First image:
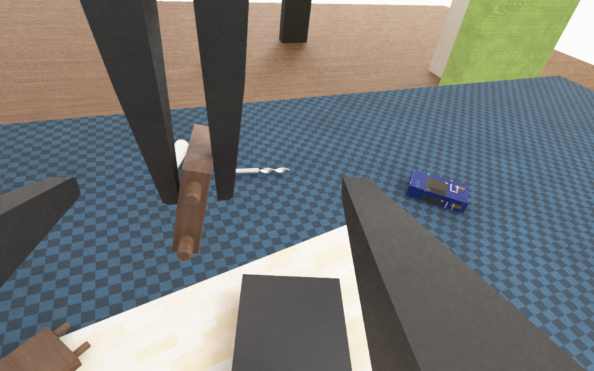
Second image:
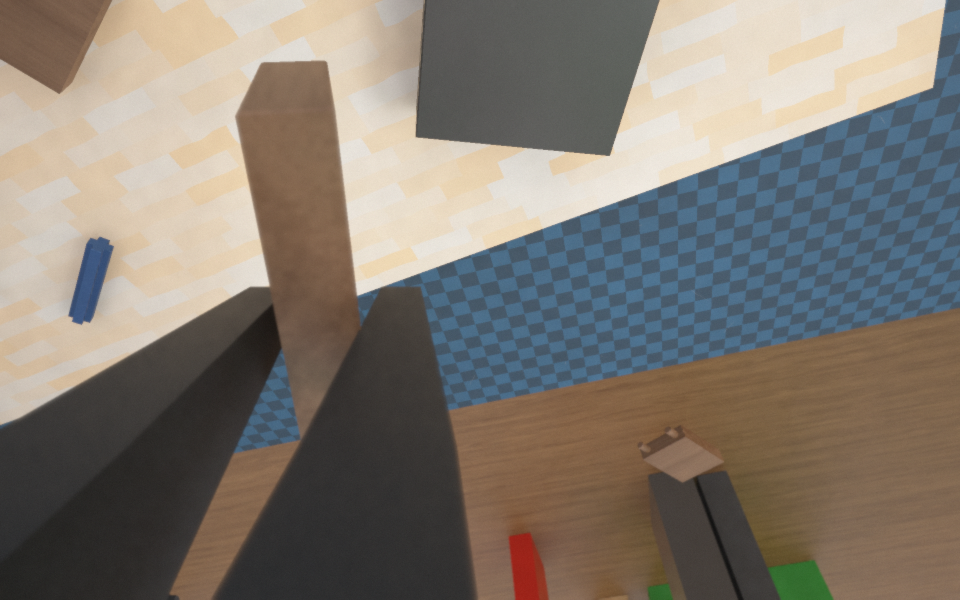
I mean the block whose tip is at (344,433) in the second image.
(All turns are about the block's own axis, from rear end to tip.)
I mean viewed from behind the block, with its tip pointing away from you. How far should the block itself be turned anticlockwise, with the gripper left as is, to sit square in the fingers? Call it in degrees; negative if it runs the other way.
-14.2
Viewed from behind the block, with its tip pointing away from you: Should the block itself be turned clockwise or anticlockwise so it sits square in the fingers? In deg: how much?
Clockwise, 14.2°
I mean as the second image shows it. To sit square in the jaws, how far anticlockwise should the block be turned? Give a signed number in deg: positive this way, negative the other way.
-14.2
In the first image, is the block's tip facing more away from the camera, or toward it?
Toward
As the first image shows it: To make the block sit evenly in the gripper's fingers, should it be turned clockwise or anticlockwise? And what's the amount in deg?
Anticlockwise, 14.2°
